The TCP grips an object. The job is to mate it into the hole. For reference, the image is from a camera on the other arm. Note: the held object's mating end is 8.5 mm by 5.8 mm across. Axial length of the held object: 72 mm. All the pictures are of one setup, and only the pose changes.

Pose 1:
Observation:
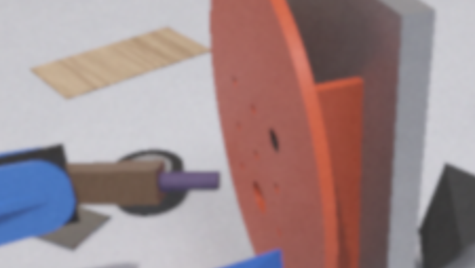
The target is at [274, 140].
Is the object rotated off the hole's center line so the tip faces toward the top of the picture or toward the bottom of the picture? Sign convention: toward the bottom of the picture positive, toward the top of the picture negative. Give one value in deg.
11

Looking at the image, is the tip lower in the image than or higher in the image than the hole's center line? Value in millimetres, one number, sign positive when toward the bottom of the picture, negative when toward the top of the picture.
9

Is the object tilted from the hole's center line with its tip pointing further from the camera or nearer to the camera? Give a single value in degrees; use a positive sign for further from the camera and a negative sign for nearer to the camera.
-18

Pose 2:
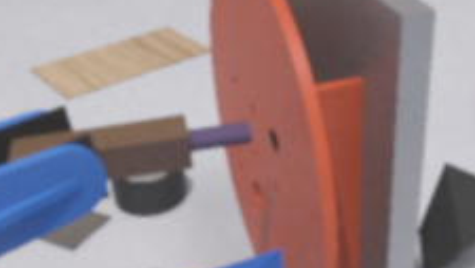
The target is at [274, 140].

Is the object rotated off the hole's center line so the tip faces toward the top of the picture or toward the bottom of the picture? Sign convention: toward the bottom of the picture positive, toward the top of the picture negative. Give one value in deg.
3

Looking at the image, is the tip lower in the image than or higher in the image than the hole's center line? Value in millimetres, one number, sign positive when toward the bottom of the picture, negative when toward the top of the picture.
-4

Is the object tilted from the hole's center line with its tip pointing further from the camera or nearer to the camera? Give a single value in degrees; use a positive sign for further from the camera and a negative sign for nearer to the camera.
-6

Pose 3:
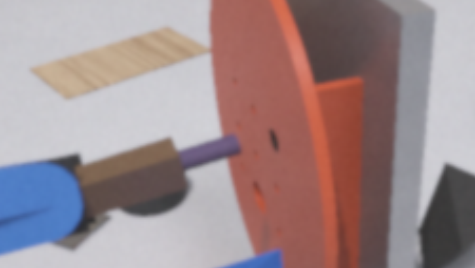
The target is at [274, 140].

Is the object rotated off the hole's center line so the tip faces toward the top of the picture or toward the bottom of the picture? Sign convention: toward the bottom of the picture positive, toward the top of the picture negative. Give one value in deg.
-6

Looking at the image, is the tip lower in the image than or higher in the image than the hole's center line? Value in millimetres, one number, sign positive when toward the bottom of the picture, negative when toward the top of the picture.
-1

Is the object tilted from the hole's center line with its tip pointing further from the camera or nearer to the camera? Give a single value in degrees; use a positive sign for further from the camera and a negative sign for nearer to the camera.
-4
